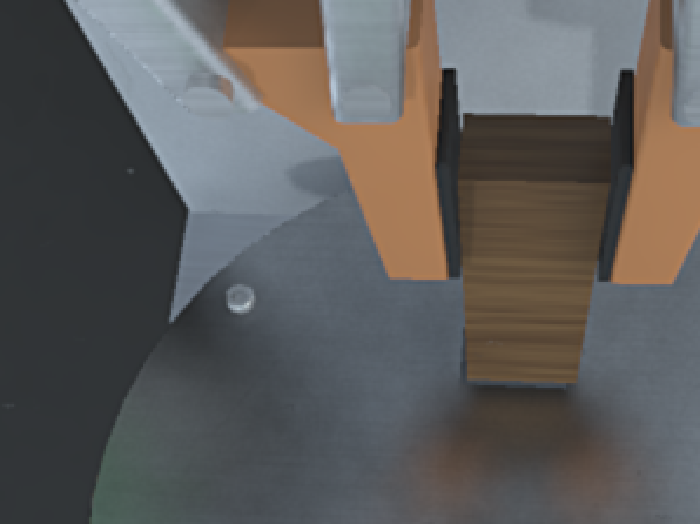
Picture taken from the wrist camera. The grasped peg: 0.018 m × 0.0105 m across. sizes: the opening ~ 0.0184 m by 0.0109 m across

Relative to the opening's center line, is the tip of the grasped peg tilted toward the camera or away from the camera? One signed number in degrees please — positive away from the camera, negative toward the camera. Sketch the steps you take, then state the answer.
If it were straight, the grasped peg would be seen about 27° from end-on
It's seen about 33° from end-on
Its rear end leans 33 - 27 = 6° away from the camera, so its tip points toward the camera
Final answer: -6
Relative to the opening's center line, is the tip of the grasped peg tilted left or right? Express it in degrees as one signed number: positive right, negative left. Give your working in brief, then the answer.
Tip at [523, 354]
30 mm back along its center line: [530, 230]
If it were straight, that would be at [526, 251]
The difference has a component of 3.4 px right
At about 7.41 px/mm, that's 3.4 / 7.41 = 0.5 mm
Its rear end leans asin(0.5 / 30) = 1° that way, so its tip points left
Final answer: -1
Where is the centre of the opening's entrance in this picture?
[514, 356]
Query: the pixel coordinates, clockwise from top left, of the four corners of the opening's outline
[463, 326], [569, 330], [567, 388], [459, 384]
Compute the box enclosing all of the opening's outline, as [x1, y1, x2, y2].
[459, 326, 569, 388]
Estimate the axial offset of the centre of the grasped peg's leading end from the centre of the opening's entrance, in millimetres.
3.2 mm
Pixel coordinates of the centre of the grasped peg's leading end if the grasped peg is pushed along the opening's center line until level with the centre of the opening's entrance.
[522, 362]
